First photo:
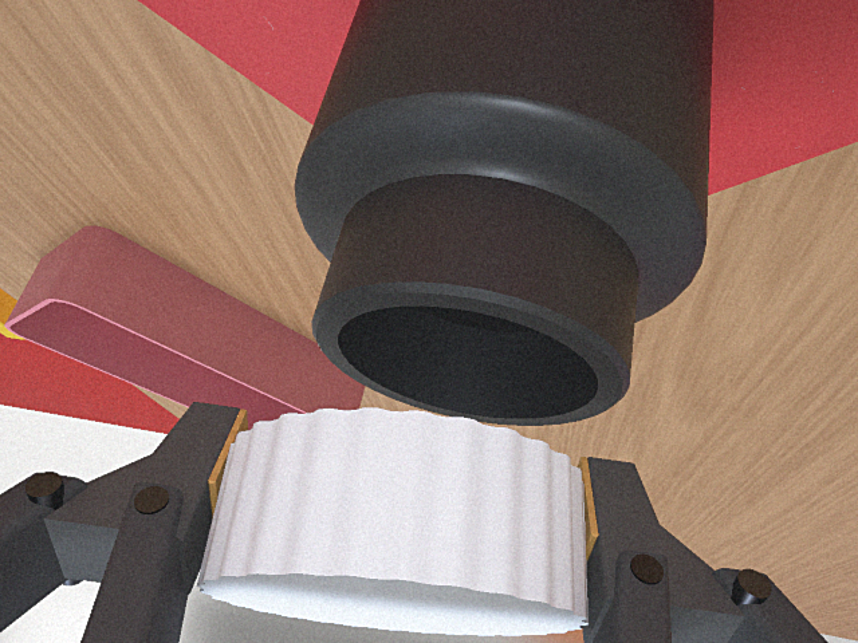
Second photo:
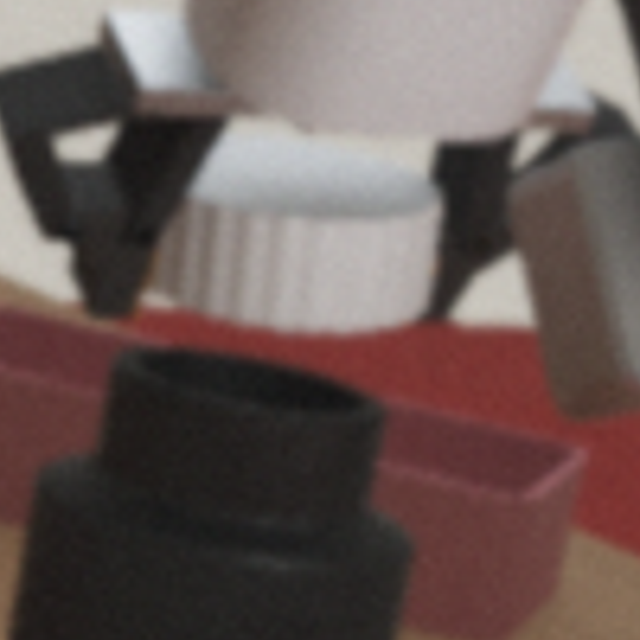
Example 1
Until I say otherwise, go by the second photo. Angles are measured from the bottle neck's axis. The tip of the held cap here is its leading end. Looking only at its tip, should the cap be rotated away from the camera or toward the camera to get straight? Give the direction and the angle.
Toward the camera, 7°
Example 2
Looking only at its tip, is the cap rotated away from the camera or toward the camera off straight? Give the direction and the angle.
Away from the camera, 7°
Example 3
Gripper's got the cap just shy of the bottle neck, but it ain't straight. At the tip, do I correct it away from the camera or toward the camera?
Toward
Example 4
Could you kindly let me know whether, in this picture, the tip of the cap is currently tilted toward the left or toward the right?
The tip is tilted toward the right.
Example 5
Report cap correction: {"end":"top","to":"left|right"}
{"end":"top","to":"right"}
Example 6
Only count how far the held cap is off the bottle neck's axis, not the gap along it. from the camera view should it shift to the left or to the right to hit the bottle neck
to the left
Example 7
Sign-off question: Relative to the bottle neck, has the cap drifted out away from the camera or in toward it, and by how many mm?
Out away from the camera, 9 mm
